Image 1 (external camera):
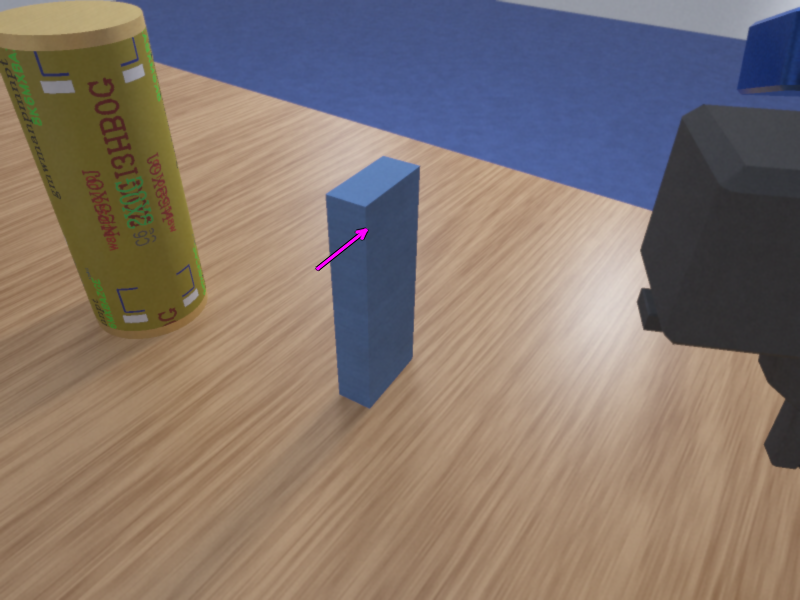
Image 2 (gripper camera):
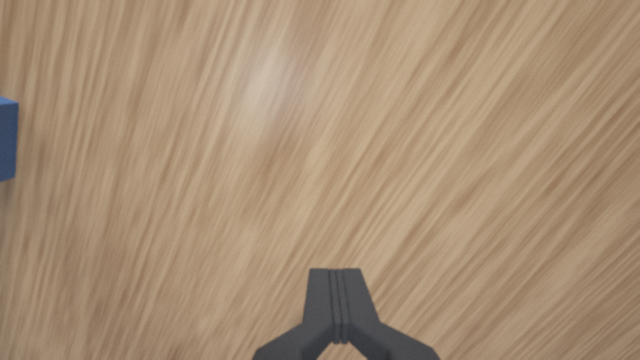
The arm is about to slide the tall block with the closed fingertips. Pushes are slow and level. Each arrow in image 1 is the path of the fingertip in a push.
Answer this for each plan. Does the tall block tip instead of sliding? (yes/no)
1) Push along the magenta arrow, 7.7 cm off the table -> yes
